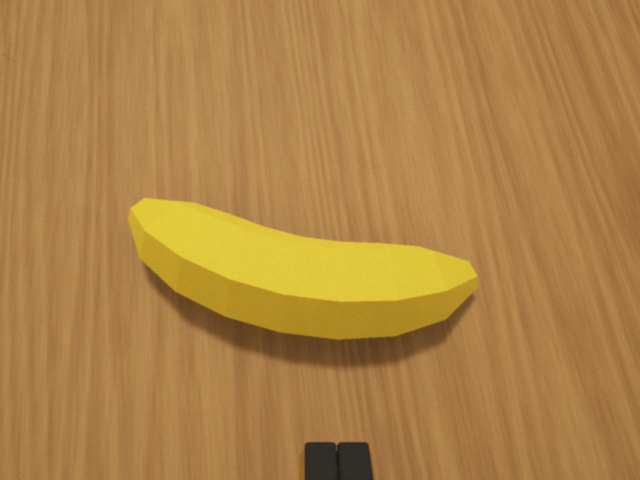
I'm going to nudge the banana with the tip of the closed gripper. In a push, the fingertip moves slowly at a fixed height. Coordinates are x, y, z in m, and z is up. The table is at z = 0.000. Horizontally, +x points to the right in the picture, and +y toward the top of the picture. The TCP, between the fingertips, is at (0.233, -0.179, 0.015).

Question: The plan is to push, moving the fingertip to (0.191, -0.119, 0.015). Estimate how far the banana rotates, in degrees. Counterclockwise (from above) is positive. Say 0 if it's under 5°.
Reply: -17
